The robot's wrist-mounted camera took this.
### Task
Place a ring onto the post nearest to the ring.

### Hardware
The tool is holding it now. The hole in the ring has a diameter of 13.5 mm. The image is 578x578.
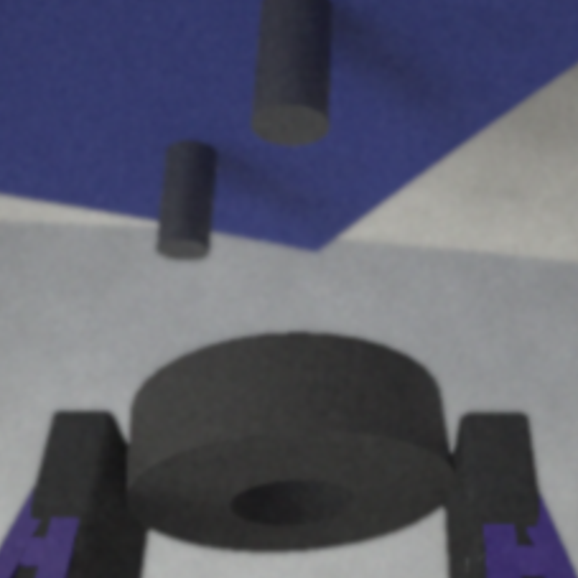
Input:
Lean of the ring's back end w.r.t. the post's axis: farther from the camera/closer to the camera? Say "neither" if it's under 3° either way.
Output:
closer

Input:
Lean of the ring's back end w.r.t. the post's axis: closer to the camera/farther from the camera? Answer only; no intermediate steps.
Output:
closer

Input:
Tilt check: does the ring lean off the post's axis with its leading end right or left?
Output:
left

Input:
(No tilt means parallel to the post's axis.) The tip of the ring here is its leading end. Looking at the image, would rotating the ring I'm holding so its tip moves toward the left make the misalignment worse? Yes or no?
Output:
Yes

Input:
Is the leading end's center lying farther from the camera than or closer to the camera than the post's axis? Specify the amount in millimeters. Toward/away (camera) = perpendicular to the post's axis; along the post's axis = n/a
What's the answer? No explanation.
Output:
3.7 mm farther

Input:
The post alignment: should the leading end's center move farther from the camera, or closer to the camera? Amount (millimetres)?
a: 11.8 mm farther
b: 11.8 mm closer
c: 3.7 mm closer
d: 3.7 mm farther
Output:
c

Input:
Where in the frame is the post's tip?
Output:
(290, 126)

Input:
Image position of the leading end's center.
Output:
(286, 416)

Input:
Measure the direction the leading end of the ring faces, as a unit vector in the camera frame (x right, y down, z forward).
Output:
[-0.10, -0.85, 0.52]

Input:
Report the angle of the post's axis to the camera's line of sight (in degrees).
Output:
58

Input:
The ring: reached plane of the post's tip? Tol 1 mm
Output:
no

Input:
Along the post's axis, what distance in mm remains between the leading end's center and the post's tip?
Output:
35.2 mm

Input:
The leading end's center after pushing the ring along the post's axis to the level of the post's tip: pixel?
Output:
(295, 141)
